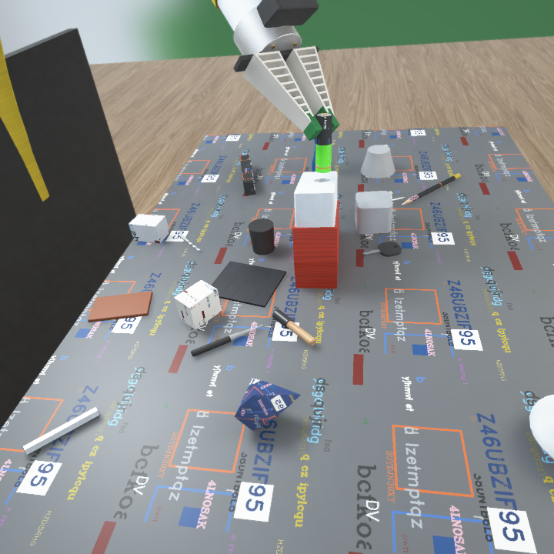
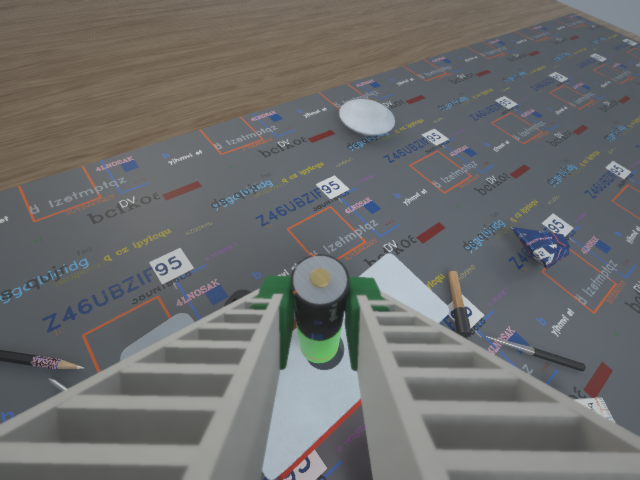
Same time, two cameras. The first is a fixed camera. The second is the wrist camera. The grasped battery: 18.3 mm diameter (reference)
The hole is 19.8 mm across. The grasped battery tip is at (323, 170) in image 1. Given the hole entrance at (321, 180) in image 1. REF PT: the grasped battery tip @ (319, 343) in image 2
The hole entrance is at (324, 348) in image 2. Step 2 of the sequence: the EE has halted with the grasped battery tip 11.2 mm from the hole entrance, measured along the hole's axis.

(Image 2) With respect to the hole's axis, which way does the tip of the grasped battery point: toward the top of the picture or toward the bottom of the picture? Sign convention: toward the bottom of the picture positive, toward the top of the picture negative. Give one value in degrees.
6

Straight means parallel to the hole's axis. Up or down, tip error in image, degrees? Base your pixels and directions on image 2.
Down 6°
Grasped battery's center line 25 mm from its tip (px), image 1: (323, 150)
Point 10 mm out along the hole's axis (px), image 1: (321, 172)
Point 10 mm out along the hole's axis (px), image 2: (323, 344)
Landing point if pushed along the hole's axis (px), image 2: (320, 347)
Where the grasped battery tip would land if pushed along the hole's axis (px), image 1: (323, 180)

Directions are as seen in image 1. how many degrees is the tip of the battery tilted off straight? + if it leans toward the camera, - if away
-7°

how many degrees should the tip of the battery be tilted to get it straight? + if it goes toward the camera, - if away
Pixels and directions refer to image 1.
+7°

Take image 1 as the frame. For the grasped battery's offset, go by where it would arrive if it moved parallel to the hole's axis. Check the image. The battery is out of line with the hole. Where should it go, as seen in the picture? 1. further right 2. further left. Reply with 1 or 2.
2

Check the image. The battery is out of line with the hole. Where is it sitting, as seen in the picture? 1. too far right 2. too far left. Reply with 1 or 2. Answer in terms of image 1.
1
